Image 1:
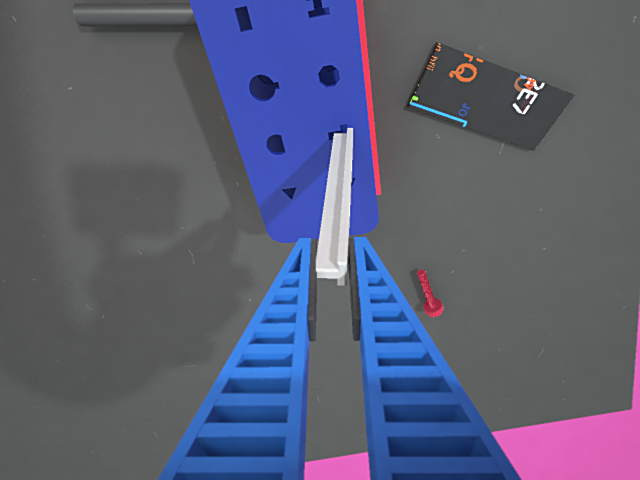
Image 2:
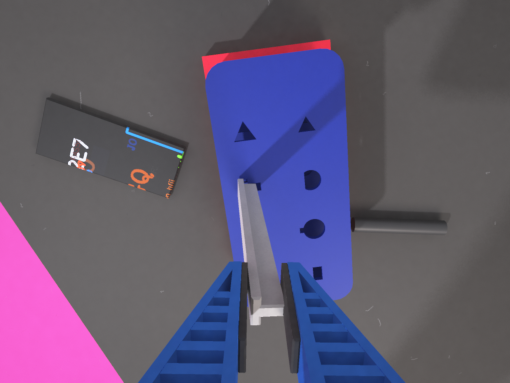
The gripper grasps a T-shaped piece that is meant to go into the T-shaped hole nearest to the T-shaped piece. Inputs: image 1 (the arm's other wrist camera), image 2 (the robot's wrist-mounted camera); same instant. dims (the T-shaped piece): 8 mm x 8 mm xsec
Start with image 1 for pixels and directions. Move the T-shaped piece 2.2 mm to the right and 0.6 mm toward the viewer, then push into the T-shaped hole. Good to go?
No. That move goes the wrong way. Tilt the T-shaped piece's rear end 3° to the right, pivoting on its tip. Roll it 8° anticlockwise, as seen from its rear end. Shift the T-shaped piece 2.2 mm to the left and 0.6 mm toward the viewer. Then slide it straight in.
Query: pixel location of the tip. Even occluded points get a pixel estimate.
(343, 136)
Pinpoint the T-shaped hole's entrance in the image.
(338, 135)
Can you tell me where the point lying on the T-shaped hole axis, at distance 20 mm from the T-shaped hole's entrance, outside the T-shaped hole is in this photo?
(338, 157)
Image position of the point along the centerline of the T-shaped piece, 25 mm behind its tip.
(341, 163)
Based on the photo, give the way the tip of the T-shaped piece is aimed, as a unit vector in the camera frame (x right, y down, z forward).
[0.09, -0.62, 0.78]
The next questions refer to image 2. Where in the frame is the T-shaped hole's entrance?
(251, 187)
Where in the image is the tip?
(246, 186)
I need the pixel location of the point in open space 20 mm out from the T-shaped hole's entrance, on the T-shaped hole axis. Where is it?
(252, 203)
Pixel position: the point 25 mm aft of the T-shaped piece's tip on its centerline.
(250, 208)
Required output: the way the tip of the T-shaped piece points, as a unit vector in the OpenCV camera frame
[-0.08, -0.35, 0.94]
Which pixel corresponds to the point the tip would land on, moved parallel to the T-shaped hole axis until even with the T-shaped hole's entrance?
(246, 186)
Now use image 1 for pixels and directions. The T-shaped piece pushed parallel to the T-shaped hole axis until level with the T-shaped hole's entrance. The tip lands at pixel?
(343, 136)
